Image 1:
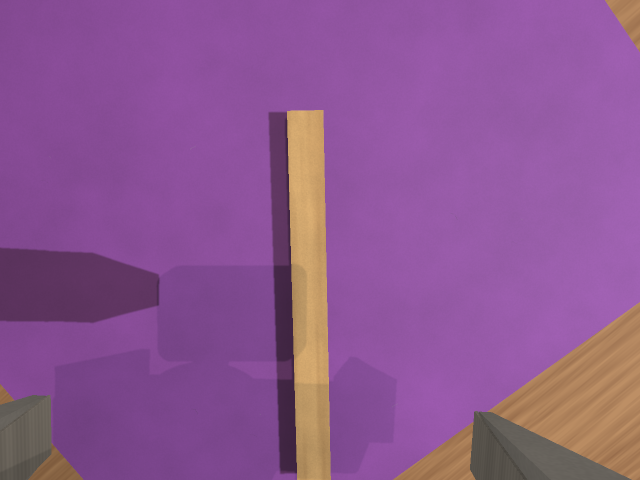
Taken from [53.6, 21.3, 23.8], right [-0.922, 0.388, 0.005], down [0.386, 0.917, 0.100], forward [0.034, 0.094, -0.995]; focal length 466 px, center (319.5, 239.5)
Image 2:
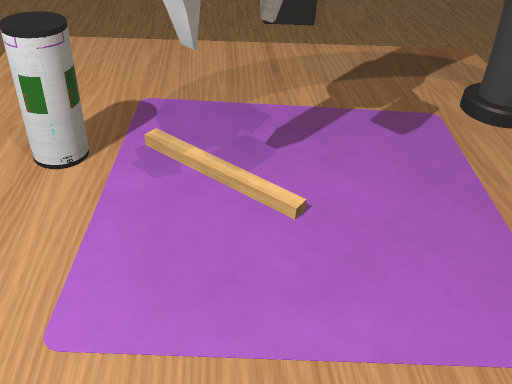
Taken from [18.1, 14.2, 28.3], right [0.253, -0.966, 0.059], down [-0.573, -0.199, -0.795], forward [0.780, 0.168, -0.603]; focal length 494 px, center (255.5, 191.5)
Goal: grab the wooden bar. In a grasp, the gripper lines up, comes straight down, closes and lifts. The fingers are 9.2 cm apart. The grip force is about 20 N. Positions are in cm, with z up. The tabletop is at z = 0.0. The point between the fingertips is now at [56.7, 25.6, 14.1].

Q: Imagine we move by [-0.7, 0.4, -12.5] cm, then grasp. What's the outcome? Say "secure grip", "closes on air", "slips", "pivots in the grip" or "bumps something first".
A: closes on air

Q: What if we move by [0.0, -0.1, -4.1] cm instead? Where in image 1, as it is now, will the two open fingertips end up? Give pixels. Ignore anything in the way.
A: [126, 356] and [427, 367]

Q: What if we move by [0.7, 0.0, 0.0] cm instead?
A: [21, 437] and [441, 452]
